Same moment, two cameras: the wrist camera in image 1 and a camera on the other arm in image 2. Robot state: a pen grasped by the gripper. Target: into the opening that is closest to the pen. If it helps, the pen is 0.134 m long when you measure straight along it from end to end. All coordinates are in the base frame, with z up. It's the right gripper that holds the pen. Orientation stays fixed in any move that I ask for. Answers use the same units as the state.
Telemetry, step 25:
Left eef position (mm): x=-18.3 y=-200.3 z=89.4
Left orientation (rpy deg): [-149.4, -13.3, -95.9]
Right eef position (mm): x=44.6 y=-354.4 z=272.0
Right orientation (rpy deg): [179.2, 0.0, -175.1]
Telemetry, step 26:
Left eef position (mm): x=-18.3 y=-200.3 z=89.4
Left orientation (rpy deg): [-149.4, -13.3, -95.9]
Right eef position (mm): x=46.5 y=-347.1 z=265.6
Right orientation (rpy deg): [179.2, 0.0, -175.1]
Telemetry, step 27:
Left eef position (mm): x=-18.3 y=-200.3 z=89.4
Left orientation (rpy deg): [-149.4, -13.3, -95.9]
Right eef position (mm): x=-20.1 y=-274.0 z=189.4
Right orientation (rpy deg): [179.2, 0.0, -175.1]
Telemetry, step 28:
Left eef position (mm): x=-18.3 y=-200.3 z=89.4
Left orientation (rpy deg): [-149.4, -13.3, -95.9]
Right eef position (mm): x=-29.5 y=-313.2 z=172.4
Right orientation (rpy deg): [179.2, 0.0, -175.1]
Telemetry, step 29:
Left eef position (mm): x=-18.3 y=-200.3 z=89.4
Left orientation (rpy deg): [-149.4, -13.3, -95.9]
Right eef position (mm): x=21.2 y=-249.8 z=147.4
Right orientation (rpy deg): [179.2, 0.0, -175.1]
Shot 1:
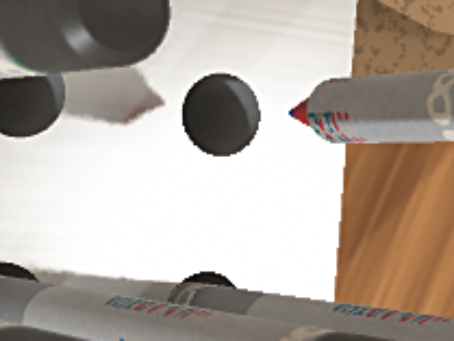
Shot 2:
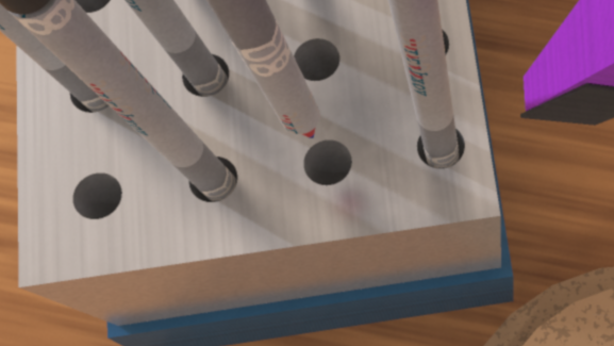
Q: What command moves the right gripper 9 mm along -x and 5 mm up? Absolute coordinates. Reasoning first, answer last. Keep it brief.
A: Now at x=21.2 y=-249.8 z=147.4
Move by x=-9.0 y=0.0 z=5.0
x: 21.2 - 9.0 = 12.2
y: -249.8 + 0.0 = -249.8
z: 147.4 + 5.0 = 152.4
Final answer: x=12.2 y=-249.8 z=152.4
